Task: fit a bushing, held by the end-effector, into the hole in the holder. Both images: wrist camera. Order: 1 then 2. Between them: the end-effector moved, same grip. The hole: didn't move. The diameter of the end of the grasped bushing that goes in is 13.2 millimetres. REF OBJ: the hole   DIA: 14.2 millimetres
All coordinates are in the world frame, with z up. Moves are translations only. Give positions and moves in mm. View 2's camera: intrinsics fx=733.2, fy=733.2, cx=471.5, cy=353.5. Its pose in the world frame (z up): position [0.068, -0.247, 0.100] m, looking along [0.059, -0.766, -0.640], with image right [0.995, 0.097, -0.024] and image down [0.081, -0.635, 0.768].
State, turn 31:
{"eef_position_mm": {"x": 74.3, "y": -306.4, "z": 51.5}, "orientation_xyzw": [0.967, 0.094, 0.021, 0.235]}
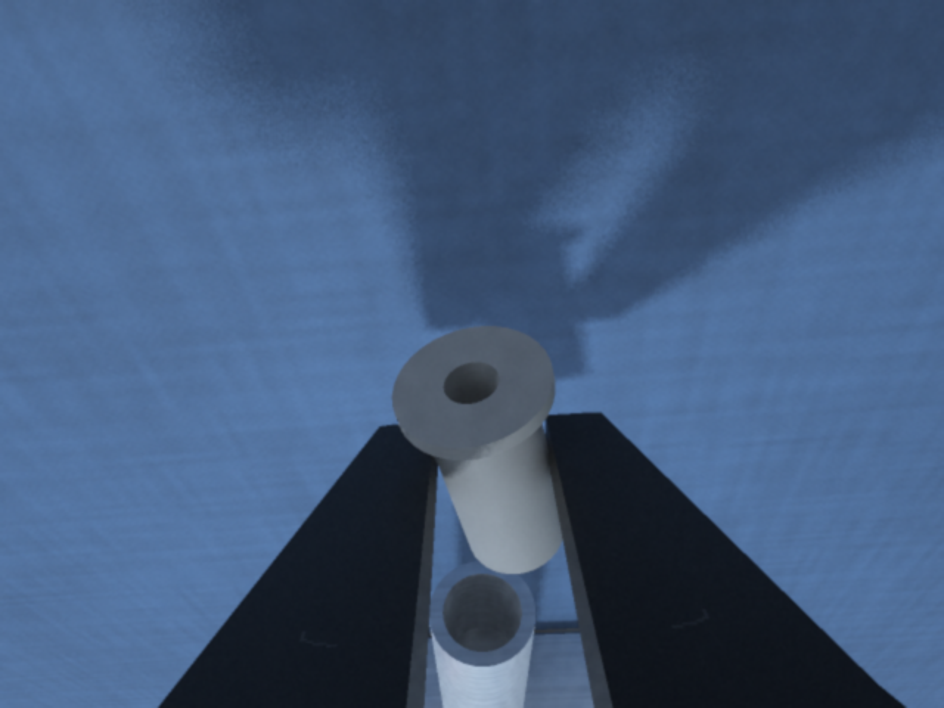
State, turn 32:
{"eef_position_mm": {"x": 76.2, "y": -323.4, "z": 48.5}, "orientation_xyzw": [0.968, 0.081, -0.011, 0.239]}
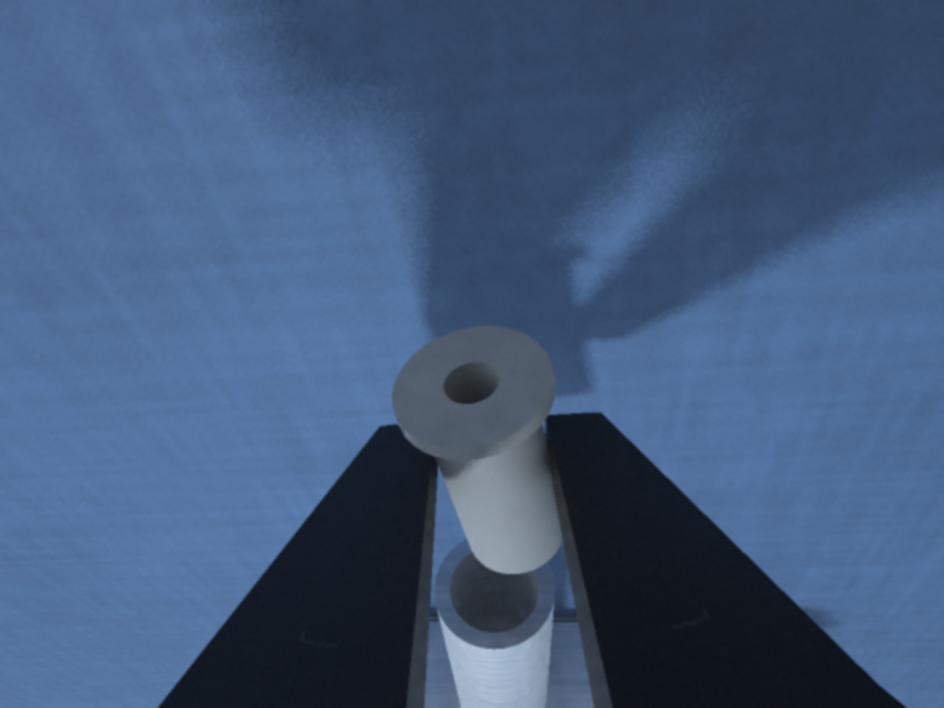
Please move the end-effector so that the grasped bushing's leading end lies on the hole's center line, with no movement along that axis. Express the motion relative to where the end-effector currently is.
{"x": -3.6, "y": -0.6, "z": -0.6}
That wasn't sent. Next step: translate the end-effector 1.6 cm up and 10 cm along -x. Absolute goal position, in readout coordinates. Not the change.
{"x": -23.8, "y": -323.4, "z": 64.5}
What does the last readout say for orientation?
[0.968, 0.081, -0.011, 0.239]
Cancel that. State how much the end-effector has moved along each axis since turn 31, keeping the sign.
{"x": 1.9, "y": -17.0, "z": -3.0}
